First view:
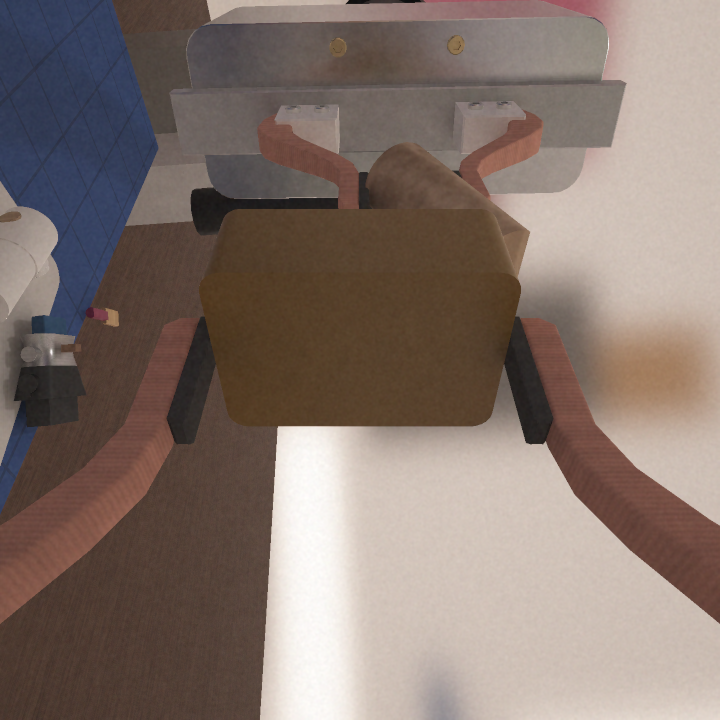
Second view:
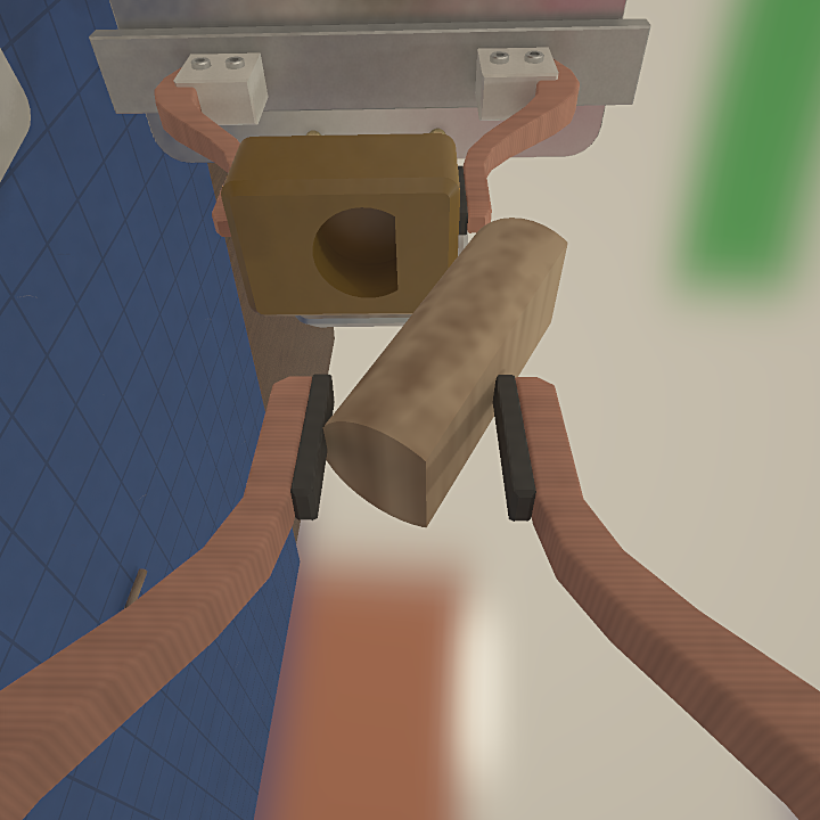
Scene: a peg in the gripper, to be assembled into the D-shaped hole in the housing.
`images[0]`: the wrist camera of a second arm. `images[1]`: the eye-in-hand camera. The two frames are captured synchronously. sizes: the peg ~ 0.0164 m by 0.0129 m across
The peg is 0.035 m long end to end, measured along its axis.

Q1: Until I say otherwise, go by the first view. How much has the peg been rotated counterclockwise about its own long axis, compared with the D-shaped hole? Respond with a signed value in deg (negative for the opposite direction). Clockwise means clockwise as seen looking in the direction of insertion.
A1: -1.1
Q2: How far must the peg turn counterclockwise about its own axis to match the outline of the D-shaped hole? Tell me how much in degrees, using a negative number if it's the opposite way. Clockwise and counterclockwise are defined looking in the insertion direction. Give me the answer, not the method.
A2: 1.1
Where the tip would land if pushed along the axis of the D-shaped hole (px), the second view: (511, 202)
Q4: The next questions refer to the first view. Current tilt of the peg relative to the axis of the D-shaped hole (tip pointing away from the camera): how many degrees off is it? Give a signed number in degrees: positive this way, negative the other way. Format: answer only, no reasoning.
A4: 14.0
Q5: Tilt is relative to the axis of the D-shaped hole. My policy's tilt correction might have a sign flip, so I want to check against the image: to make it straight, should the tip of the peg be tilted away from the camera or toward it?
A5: The tip should be tilted toward the camera.
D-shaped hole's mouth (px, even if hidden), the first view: (382, 287)
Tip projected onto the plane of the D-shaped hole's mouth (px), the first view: (522, 334)
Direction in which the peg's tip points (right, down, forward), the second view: [0.50, -0.70, 0.51]
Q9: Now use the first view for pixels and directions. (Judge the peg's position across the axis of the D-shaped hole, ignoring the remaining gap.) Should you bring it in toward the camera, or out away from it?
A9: In toward the camera
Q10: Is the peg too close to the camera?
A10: No.
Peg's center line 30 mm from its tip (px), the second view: (410, 442)
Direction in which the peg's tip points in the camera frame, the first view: [0.49, 0.65, -0.57]
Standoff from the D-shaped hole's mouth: 18 mm
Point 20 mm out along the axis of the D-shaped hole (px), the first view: (378, 219)
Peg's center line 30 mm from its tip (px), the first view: (410, 190)
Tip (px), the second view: (525, 273)
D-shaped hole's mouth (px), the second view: (365, 255)
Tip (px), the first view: (501, 270)
